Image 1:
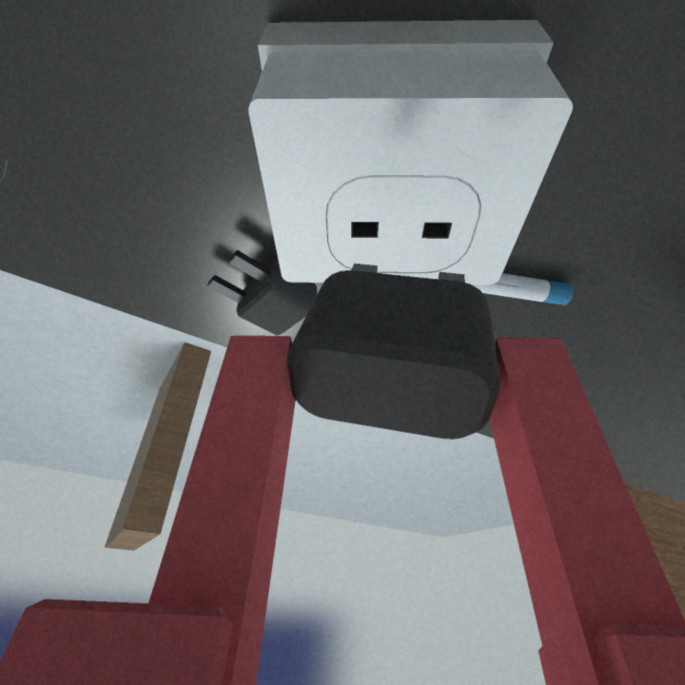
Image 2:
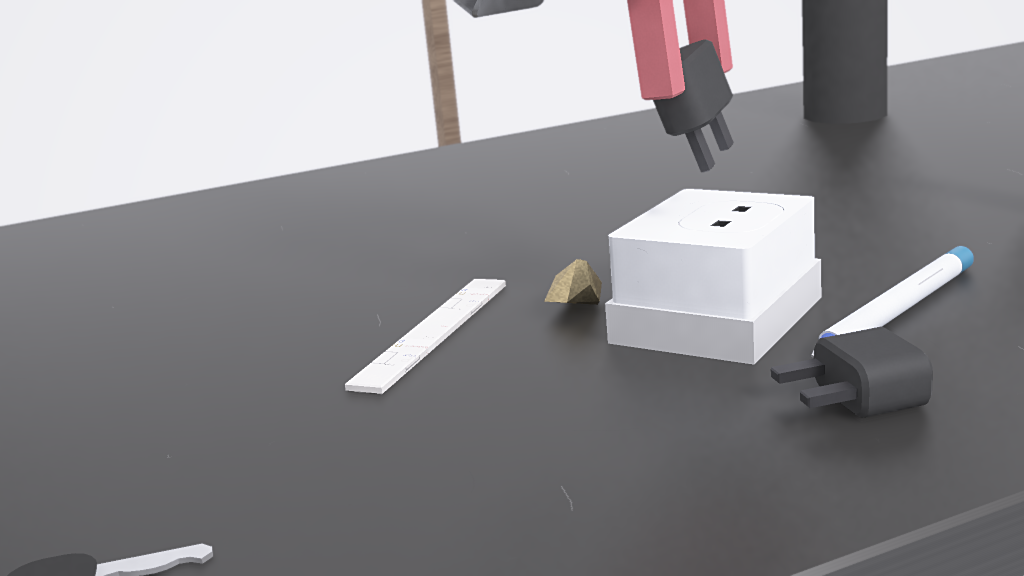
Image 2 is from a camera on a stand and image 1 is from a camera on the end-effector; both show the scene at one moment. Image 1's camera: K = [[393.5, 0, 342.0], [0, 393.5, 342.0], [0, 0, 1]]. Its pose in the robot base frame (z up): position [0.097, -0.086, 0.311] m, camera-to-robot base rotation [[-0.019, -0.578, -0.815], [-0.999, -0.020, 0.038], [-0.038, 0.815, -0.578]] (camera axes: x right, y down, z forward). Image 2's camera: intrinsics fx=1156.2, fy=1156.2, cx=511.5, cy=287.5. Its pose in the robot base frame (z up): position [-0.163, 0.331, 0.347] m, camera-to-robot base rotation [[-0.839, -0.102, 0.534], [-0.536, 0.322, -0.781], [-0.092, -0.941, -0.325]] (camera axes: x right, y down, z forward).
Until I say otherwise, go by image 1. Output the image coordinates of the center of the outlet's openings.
(400, 230)
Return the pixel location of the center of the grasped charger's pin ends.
(407, 274)
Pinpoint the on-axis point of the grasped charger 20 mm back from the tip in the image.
(399, 316)
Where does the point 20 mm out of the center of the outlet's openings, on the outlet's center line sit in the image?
(403, 277)
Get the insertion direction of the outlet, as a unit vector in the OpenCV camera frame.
[0.04, -0.82, 0.58]
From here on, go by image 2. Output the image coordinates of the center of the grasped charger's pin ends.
(718, 158)
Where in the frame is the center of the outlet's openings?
(731, 216)
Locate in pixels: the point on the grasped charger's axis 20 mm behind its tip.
(700, 113)
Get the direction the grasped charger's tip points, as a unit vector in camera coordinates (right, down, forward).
[0.42, 0.86, 0.29]
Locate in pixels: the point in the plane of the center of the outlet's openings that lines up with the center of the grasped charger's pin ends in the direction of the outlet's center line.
(720, 215)
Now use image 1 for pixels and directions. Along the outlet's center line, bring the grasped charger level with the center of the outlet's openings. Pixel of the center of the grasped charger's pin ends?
(402, 216)
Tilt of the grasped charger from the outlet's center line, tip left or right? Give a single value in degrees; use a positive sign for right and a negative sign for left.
7.0
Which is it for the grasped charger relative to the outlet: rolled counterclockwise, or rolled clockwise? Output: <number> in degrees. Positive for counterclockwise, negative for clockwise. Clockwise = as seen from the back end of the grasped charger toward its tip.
0.9
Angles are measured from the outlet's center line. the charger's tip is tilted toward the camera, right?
no
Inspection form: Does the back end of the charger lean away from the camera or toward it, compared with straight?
The back end leans 18.0° toward the camera.
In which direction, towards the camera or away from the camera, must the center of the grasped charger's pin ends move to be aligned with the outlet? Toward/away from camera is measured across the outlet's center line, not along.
Away
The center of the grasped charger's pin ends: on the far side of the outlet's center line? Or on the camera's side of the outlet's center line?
Camera's side
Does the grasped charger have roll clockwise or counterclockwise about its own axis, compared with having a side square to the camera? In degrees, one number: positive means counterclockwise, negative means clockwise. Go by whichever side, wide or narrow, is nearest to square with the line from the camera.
3.2
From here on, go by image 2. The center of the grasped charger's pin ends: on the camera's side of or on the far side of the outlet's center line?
Far side
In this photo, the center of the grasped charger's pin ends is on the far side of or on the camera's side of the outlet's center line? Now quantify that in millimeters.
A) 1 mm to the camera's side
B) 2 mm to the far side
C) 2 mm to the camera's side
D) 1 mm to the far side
B
